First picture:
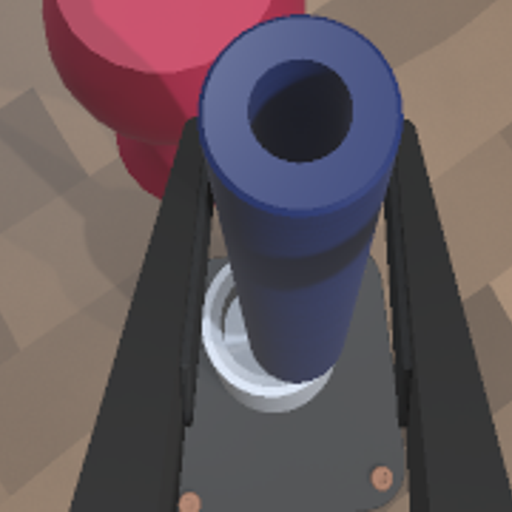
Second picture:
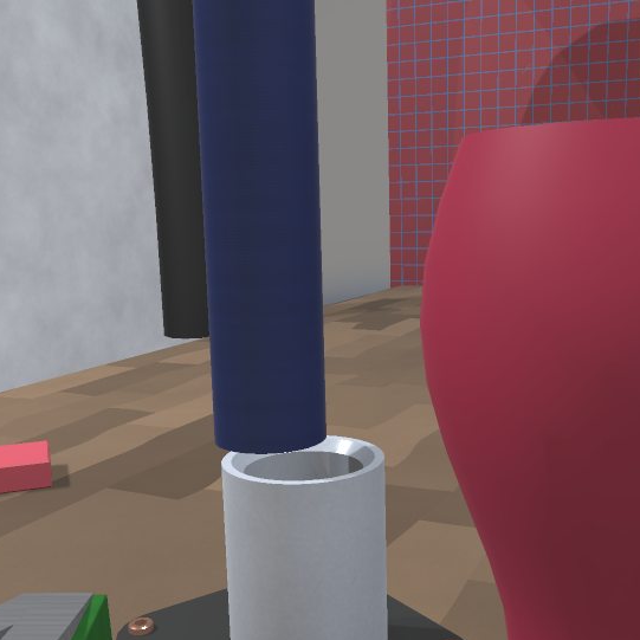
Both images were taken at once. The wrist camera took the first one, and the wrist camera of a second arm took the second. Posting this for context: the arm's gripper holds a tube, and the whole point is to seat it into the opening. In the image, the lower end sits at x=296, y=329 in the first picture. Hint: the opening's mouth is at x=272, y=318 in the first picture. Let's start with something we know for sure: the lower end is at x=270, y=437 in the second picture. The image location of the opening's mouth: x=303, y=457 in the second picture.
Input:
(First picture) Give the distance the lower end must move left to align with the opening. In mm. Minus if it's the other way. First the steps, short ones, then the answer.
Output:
Lower end at x=296, y=329, opening at x=272, y=318
Gap along the axis ≈ 3.6 mm
Pushed straight in, it lands at x=296, y=332
Its miss has a component of 24.6 px right
Scale that way ≈ 5.28 px/mm
Offset = 24.6 / 5.28 = 4.7 mm
Answer: +4.7
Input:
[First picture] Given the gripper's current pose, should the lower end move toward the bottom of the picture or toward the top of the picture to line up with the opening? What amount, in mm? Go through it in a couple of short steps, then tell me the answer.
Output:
Lower end at x=296, y=329, opening at x=272, y=318
Gap along the axis ≈ 3.6 mm
Pushed straight in, it lands at x=296, y=332
Its miss has a component of 13.6 px toward the bottom of the picture
Scale that way ≈ 5.64 px/mm
Offset = 13.6 / 5.64 = 2.4 mm
Answer: 2.4 mm up
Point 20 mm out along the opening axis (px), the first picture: x=271, y=301
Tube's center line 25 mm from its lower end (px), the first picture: x=297, y=308
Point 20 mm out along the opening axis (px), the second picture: x=299, y=338
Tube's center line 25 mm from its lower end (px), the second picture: x=265, y=286
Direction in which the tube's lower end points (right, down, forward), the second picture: [0.02, 0.99, 0.17]
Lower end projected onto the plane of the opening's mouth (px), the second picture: x=271, y=458
